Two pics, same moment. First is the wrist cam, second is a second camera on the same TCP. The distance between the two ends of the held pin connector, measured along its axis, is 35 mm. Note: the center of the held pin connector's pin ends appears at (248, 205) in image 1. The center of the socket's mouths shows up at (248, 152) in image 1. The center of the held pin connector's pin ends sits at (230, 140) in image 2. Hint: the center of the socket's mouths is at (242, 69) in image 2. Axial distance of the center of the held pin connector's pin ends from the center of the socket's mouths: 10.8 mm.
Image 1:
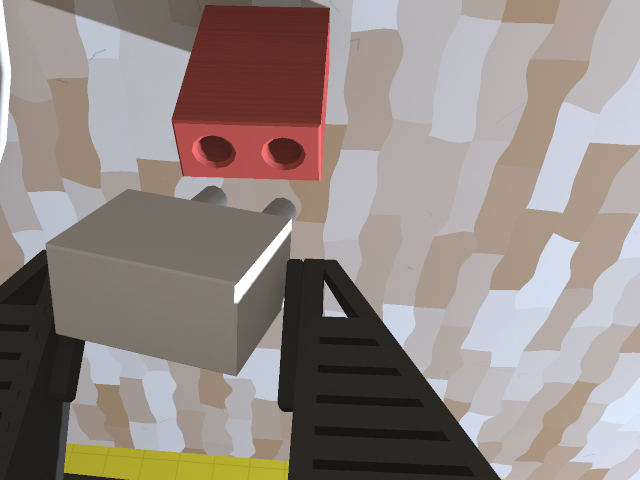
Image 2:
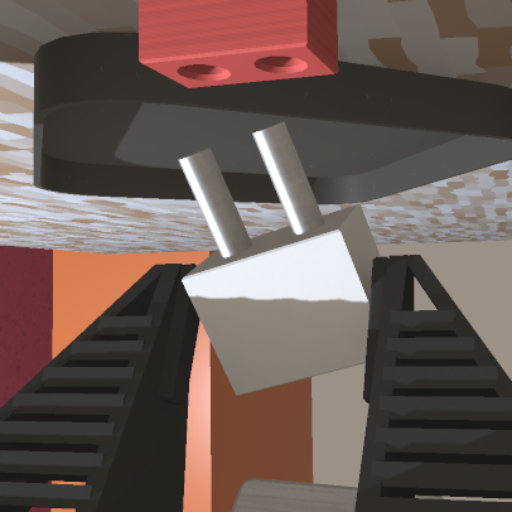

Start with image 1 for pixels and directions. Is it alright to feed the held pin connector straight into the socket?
Not yet. Swing the held pin connector's back end 18 degrees right and 20 degrees farther from the camera, pivoting on its tip. Shift the held pin connector 1 mm left and 2 mm closer to the camera. Then push it straight in.
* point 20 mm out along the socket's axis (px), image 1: (233, 239)
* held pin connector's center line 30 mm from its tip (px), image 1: (161, 290)
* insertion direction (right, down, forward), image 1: [0.05, -0.75, 0.66]
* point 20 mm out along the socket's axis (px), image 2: (243, 206)
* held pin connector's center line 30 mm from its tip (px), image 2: (310, 326)
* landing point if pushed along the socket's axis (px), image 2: (229, 65)
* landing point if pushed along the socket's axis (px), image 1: (255, 160)
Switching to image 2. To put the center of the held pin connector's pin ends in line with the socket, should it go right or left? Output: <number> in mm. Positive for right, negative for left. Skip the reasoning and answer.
2
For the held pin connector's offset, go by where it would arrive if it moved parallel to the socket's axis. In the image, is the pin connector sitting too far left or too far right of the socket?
Left
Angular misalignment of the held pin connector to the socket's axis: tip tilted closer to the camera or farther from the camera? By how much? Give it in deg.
closer, 15 degrees
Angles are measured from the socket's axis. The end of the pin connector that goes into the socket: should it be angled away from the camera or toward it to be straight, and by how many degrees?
Away from the camera, 15°
